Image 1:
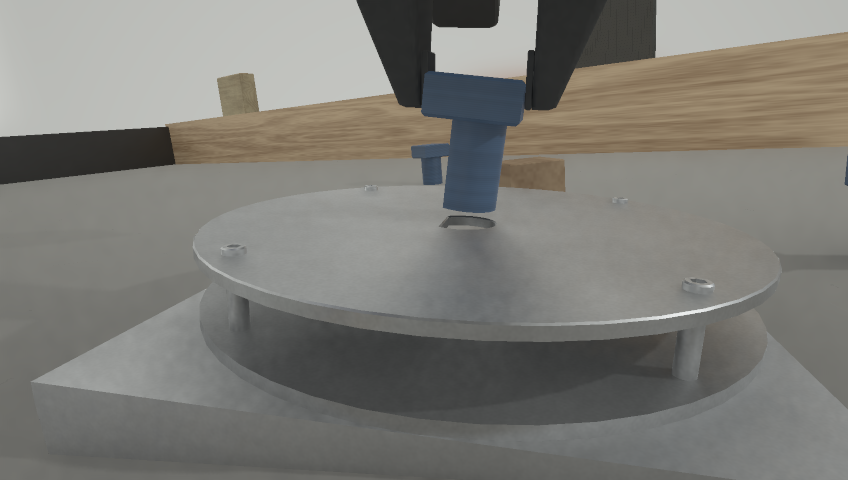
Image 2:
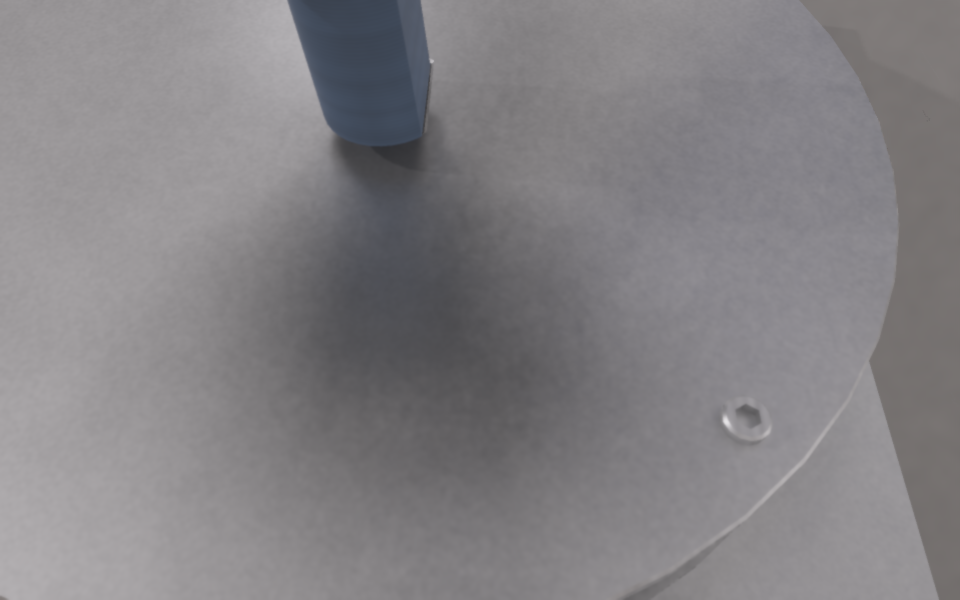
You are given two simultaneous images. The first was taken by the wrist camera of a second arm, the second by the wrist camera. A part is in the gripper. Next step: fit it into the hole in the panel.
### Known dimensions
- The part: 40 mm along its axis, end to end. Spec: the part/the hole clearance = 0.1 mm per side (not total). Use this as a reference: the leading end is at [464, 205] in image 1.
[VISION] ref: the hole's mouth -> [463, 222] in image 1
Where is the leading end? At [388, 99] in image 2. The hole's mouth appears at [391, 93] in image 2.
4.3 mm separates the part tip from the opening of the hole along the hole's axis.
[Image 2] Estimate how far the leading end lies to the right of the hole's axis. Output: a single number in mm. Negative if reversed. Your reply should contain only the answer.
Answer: -0.6

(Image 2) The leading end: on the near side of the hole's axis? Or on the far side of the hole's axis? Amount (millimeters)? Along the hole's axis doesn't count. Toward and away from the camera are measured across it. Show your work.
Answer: Image 2: leading end at [388, 99], hole at [391, 93]
Image 1: leading end at [464, 205], hole at [463, 222]
Let g be the gap along the axis, d the offset away from image 2's camera, and s the offset to the right in image 2
s ≈ -0.6 mm
In image 2 it looks -0.9 mm out along the axis: 0.76 g + 0.65 d = -0.9
In image 1 it looks 5.5 mm out along the axis: 0.98 g - 0.21 d - 0.01 s = 5.5
Solving: g = 4.2 mm, d = -6.3 mm
So: near side, 6.3 mm

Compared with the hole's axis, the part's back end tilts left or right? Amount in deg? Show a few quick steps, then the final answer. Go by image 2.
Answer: Leading end at [388, 99]
10 mm back along its center line: [376, 43]
If it were straight, that would be at [382, 44]
The difference has a component of 5.8 px left
At about 7.15 px/mm, that's 5.8 / 7.15 = 0.8 mm
Its back end leans asin(0.8 / 10) = 5° that way, so its leading end points right
So: left, 5°

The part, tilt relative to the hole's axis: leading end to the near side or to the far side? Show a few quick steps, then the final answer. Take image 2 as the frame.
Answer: If it were straight, the part would be seen about 49° from end-on
It's seen about 51° from end-on
Its back end leans 51 - 49 = 2° to the far side, so its leading end points to the near side
So: near side

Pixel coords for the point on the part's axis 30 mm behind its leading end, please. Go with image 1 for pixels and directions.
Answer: [476, 110]

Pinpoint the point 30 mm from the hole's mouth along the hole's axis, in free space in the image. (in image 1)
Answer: [466, 124]

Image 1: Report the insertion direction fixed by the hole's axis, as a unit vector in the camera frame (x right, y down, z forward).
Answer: [-0.02, 0.97, 0.25]

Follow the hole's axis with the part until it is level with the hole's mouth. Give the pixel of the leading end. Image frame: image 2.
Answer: [391, 121]

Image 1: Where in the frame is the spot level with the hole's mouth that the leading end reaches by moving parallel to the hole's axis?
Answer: [464, 218]

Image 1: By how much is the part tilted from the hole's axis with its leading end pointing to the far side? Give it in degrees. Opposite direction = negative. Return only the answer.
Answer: 2
